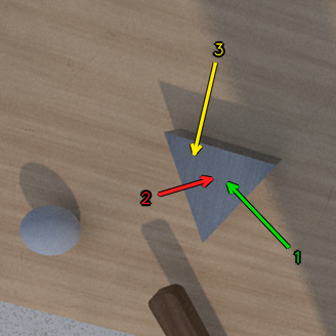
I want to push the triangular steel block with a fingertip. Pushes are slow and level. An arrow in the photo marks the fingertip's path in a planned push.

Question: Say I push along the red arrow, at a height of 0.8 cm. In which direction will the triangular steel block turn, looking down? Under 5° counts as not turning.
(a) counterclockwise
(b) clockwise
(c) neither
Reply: c
